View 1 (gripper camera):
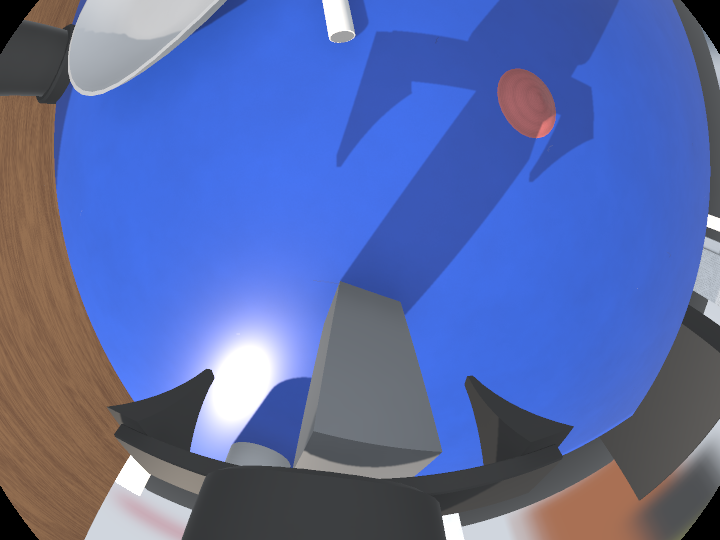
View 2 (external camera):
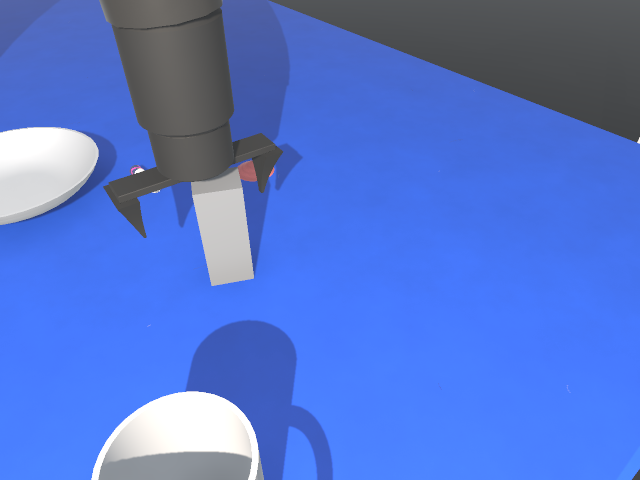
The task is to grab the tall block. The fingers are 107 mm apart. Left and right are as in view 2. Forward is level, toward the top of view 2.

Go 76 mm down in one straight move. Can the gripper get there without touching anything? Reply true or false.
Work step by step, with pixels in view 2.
Path of the gripper's tip: (206, 212) to (218, 275)
Height above the table: 70 mm to -6 mm
After 13 mm, the body of the gripper hits the tall block at (203, 172).
Answer: false
